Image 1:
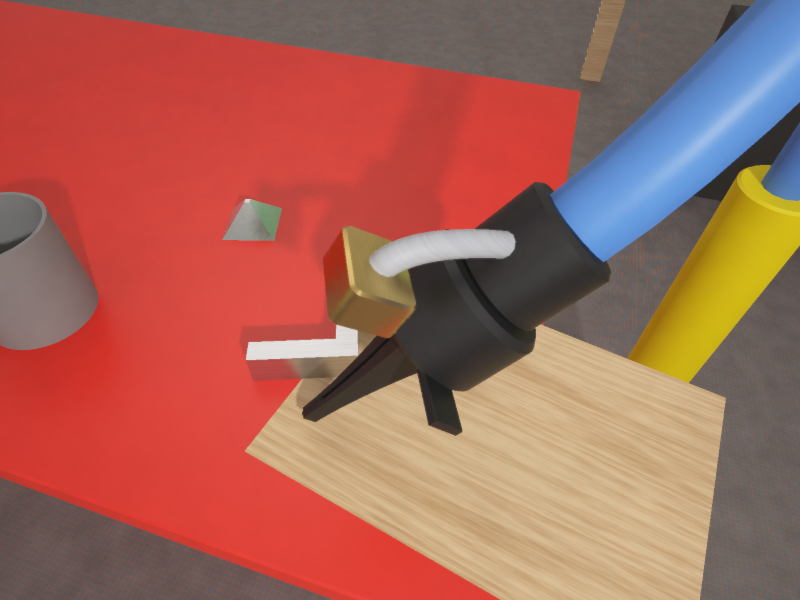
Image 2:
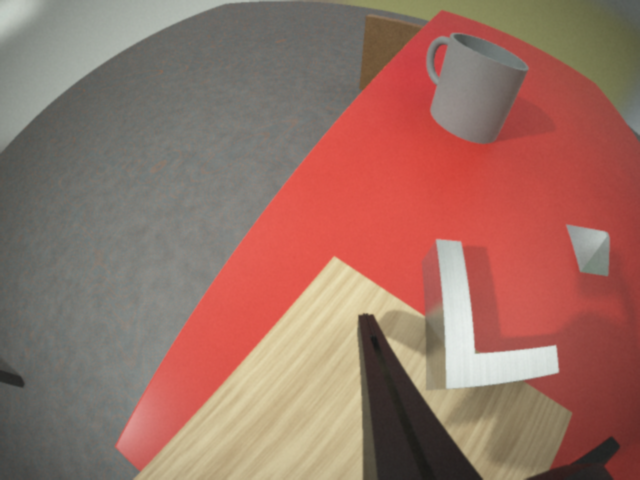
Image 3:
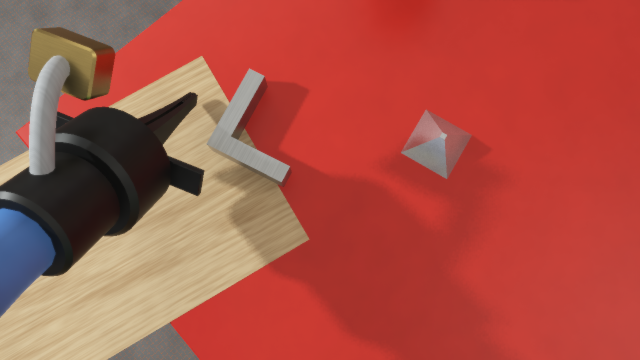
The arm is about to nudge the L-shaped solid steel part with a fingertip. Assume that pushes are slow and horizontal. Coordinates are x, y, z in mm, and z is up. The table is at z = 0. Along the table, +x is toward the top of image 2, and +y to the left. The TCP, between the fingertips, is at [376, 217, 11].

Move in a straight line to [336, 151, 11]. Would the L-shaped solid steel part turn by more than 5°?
Yes

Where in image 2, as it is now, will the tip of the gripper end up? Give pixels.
[483, 381]

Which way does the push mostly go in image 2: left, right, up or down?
right

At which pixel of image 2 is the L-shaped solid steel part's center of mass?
[473, 339]

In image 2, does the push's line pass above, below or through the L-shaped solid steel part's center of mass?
Below it
